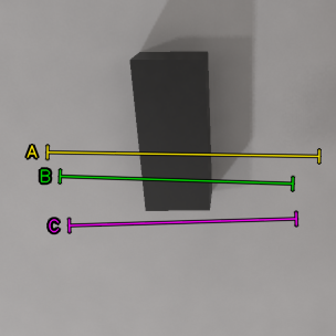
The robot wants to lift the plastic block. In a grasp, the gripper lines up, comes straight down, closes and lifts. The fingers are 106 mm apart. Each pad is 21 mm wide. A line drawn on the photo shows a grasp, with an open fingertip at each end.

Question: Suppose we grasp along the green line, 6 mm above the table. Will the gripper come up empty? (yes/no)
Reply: no
